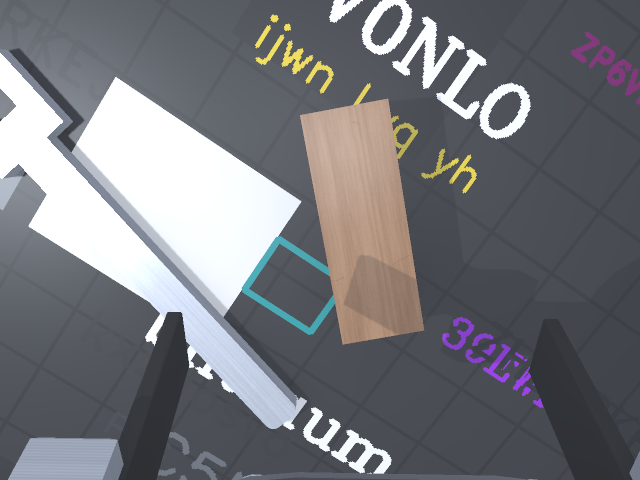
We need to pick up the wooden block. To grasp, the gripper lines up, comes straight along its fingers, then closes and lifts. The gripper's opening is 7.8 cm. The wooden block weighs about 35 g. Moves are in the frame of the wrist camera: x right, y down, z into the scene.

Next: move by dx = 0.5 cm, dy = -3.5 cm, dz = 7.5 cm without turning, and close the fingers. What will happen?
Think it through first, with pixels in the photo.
Open fingertips: [250, 202] and [469, 206]
Their height above the table: 0.5 cm
Way in: clear.
The fingers overlap it by 2.7 cm from their tips.
Width at the pads: 3.1 cm
Once gripped, the pads press on it about 5° from head-on.
Weight: about 35 g
Center of mass: [361, 219]
The pads can hold that.
Answer: It's held firmly, and lifts cleanly.
